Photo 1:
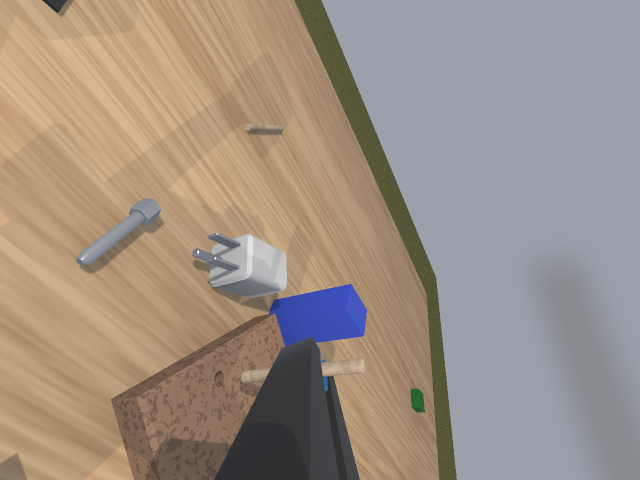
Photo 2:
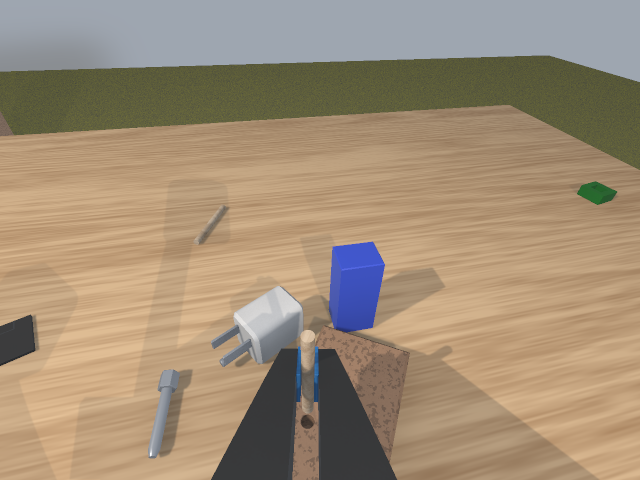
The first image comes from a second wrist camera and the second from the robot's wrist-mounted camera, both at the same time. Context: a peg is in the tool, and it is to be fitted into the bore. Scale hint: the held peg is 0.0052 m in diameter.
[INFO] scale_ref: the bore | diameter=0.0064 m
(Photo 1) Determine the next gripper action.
It's lined up and straight, so slide it straight in.
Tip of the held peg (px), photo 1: [245, 377]
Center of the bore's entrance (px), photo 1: [219, 378]
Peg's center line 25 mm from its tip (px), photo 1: [294, 372]
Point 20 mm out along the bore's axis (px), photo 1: [255, 375]
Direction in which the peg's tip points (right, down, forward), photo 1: [-0.87, 0.25, 0.42]
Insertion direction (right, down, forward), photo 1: [-0.87, 0.25, 0.42]
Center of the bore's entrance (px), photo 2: [307, 421]
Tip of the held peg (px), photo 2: [307, 407]
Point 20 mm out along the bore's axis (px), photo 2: [307, 401]
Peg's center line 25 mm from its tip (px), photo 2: [307, 379]
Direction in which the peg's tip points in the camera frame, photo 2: [-0.02, 0.77, 0.63]
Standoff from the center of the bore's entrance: 14.7 mm
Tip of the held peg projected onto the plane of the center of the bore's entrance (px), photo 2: [307, 421]
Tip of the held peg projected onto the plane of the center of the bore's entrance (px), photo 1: [219, 379]
